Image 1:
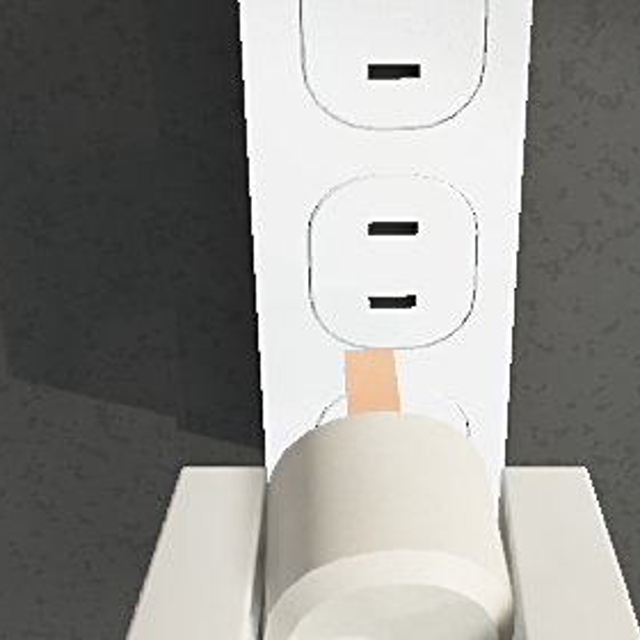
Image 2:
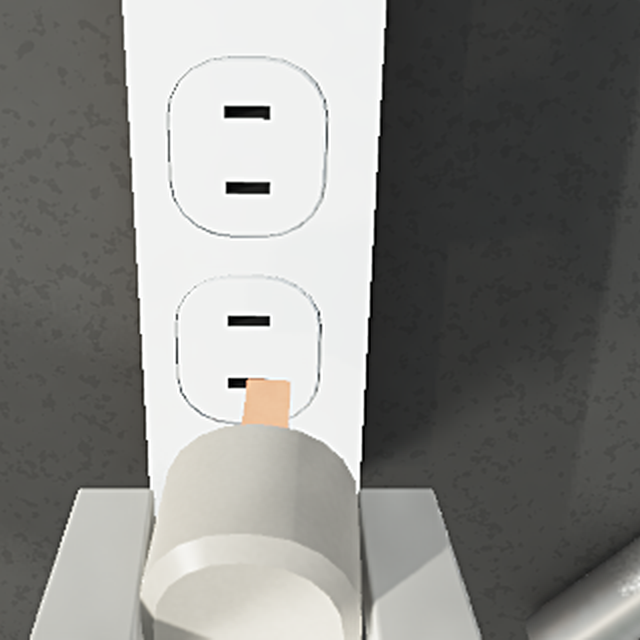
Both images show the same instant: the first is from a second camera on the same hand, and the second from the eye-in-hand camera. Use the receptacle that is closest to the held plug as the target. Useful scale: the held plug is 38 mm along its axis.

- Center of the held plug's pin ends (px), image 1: (368, 390)
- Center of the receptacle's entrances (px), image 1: (392, 265)
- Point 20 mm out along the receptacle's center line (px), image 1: (397, 355)
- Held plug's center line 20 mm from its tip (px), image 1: (379, 513)
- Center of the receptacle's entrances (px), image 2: (248, 352)
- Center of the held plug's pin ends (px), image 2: (269, 418)
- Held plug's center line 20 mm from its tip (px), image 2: (259, 517)
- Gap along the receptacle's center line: 22 mm
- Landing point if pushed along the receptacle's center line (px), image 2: (271, 332)
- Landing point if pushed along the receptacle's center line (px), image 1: (366, 289)
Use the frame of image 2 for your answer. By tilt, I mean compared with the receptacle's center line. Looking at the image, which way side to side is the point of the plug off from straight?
Right
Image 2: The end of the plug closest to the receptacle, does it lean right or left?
It leans right.
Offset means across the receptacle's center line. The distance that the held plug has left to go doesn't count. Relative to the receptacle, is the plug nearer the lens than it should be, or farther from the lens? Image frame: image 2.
Nearer
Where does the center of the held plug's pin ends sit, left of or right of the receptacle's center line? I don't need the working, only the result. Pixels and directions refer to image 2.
Right
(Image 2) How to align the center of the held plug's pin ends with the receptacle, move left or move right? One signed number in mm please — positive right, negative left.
-4
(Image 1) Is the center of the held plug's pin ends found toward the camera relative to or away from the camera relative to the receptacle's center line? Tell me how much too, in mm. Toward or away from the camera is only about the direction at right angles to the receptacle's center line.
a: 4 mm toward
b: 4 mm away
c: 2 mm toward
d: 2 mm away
b
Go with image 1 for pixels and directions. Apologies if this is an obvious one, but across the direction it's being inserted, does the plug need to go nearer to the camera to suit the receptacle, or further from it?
nearer
